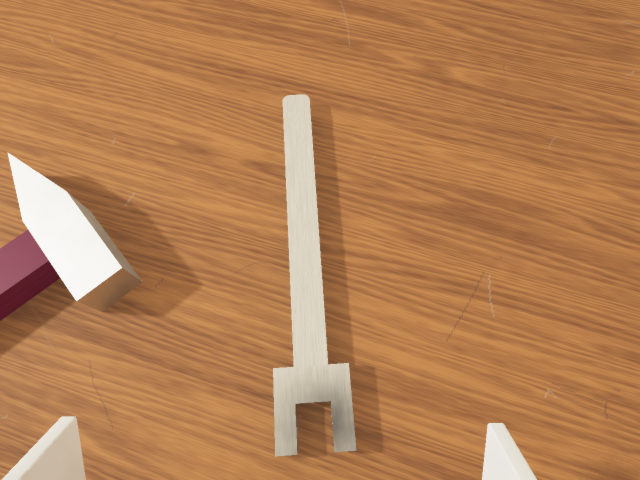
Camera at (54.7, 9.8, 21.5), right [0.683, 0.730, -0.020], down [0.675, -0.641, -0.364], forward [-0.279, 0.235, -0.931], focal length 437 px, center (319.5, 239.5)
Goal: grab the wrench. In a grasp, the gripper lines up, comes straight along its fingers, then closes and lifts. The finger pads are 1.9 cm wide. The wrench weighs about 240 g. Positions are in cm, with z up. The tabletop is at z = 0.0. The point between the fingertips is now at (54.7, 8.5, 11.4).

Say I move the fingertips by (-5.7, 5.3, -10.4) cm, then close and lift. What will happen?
It's held firmly, and lifts cleanly.

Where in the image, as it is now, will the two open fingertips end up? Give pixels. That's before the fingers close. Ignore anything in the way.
(224, 261) and (391, 262)

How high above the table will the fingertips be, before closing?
1.0 cm

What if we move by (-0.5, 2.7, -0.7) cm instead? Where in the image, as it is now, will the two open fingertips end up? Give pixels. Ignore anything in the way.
(184, 347) and (530, 351)

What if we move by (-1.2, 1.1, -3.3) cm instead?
(151, 382) and (436, 385)

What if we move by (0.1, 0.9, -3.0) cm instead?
(170, 421) and (469, 425)

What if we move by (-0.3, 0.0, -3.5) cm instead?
(142, 432) and (432, 436)
